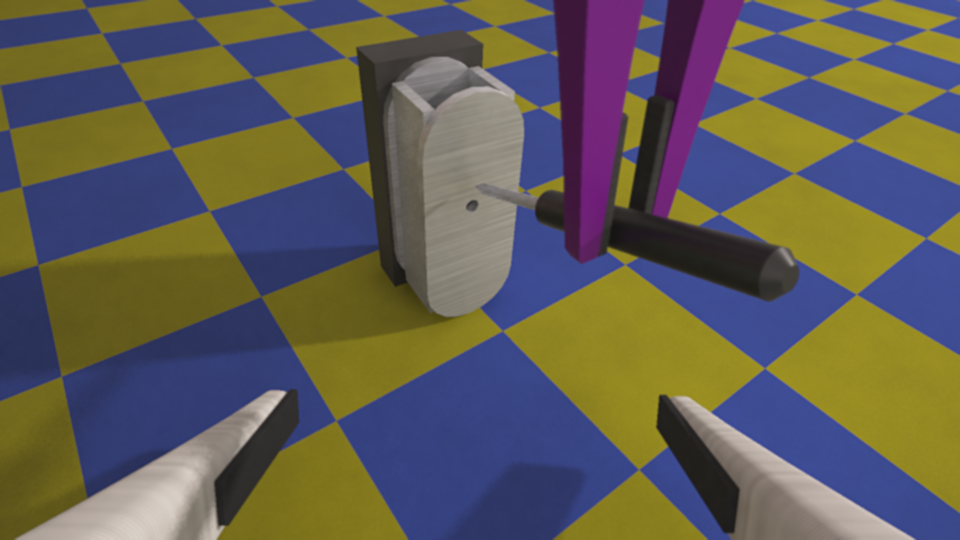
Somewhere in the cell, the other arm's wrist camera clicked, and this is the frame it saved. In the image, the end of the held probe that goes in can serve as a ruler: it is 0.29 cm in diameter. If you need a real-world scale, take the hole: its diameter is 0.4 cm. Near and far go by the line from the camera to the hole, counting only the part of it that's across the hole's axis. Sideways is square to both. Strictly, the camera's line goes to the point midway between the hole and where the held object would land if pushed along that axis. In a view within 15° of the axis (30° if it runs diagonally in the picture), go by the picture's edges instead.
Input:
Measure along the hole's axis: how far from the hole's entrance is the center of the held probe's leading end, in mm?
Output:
2.6 mm
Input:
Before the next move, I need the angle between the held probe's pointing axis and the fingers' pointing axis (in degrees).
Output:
74
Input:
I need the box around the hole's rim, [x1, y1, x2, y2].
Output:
[465, 199, 478, 212]
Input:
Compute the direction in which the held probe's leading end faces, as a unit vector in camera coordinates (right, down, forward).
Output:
[-0.50, -0.27, 0.82]
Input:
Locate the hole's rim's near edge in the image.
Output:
(468, 202)
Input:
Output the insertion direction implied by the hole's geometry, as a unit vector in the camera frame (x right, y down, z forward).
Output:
[-0.51, -0.59, 0.62]
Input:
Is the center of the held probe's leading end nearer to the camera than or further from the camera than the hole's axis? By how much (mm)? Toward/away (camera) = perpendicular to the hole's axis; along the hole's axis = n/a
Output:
6.9 mm nearer
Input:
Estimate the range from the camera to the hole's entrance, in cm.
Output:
14.9 cm
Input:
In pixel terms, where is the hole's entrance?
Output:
(472, 206)
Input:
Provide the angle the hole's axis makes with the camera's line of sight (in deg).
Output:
46
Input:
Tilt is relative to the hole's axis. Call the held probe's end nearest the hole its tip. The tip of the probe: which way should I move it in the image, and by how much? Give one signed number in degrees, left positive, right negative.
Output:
-14°
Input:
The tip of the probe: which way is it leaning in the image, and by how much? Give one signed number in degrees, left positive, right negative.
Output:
14°
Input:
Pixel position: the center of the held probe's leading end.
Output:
(475, 186)
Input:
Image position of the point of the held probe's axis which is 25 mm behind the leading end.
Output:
(532, 202)
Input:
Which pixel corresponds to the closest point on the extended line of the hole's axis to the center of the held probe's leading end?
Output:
(477, 211)
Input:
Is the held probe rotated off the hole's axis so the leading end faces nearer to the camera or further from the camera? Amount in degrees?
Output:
17° further
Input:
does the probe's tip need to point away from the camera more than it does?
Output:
no
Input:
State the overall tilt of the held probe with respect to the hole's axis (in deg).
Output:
22
